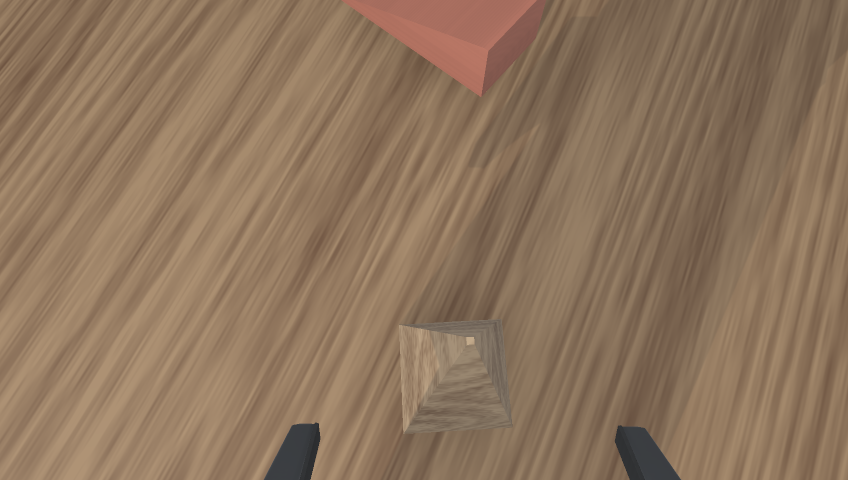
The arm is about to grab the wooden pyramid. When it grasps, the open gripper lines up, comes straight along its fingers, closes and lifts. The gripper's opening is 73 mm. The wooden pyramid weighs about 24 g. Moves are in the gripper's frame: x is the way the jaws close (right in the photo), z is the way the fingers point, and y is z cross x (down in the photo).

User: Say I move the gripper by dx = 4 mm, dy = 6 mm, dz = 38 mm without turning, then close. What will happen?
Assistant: It's held firmly, and lifts cleanly.
